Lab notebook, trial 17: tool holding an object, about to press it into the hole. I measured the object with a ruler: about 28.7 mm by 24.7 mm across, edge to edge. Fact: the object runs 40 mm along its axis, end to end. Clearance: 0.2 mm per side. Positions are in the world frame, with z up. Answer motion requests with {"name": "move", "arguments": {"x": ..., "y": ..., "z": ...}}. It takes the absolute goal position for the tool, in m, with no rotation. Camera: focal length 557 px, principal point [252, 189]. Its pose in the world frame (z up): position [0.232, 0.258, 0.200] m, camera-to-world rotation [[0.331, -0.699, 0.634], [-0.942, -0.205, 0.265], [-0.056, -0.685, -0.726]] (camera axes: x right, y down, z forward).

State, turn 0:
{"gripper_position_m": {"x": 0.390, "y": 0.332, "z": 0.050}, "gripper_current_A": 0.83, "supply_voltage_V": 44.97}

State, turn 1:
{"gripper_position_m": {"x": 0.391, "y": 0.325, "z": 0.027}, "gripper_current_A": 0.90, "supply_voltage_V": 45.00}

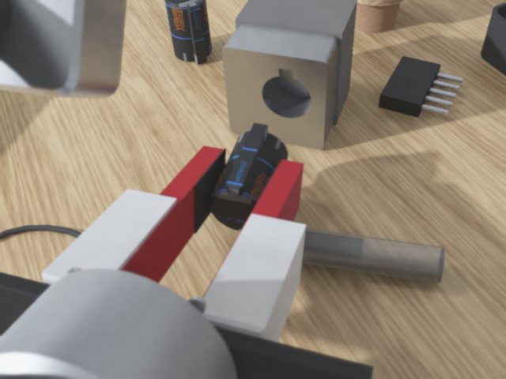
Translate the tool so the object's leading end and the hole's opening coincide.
{"name": "move", "arguments": {"x": 0.425, "y": 0.324, "z": 0.031}}
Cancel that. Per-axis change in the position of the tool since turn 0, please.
{"x": 0.001, "y": -0.007, "z": -0.023}
